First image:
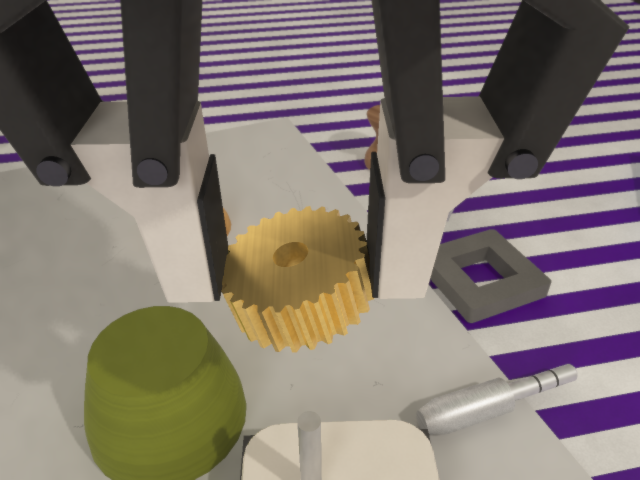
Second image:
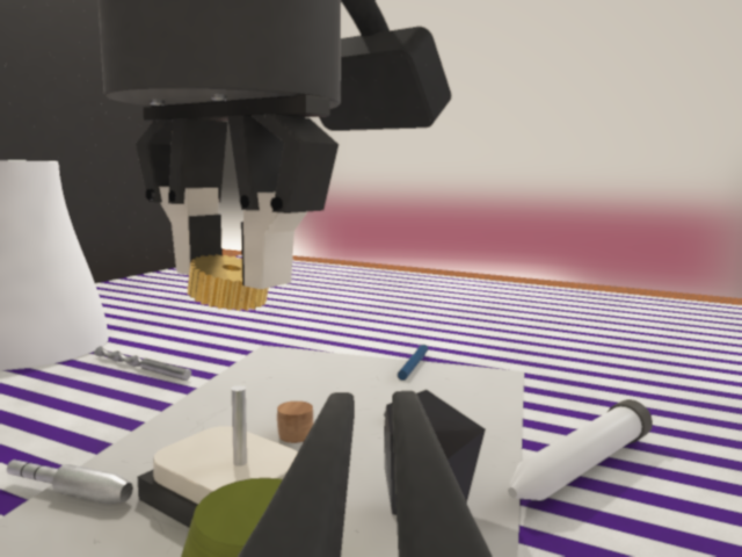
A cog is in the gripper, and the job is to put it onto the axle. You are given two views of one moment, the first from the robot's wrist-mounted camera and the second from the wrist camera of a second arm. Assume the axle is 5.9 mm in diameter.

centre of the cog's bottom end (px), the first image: (304, 294)
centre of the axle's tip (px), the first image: (309, 421)
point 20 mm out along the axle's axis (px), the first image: (307, 369)
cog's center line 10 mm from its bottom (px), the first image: (292, 259)
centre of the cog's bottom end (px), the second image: (227, 295)
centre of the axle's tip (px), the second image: (238, 388)
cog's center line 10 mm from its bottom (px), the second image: (231, 271)
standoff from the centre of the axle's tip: 39.4 mm
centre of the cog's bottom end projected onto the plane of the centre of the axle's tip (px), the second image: (230, 391)
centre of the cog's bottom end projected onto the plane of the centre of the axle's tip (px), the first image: (308, 406)

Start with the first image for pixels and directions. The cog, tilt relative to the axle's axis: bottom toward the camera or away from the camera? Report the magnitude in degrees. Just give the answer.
1° away

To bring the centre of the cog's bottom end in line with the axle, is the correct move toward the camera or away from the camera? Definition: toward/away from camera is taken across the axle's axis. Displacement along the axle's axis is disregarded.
toward

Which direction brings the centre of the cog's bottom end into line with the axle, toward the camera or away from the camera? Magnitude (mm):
4.4 mm toward

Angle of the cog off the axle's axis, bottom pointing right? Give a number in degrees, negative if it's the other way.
13

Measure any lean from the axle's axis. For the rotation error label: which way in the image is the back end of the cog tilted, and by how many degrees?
Left, 13°
